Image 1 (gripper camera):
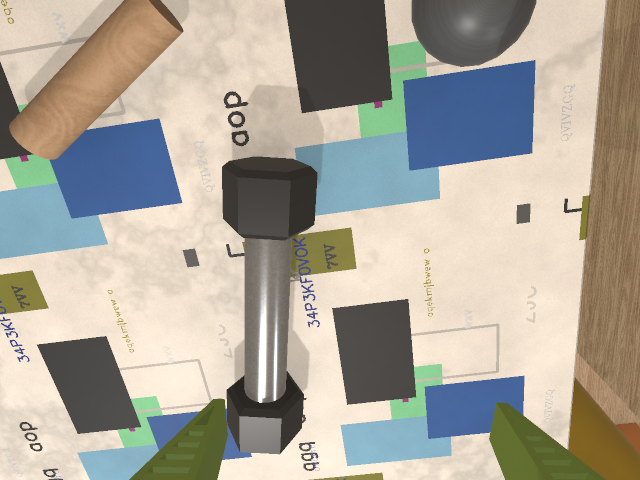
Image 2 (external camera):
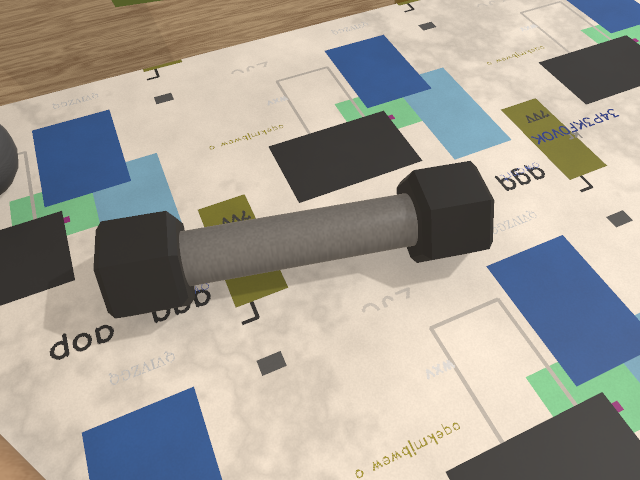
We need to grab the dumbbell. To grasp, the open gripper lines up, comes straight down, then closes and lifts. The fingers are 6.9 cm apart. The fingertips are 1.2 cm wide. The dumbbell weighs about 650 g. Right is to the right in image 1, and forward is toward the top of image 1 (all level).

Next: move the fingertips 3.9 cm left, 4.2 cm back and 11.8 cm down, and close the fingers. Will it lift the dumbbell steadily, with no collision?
Yes
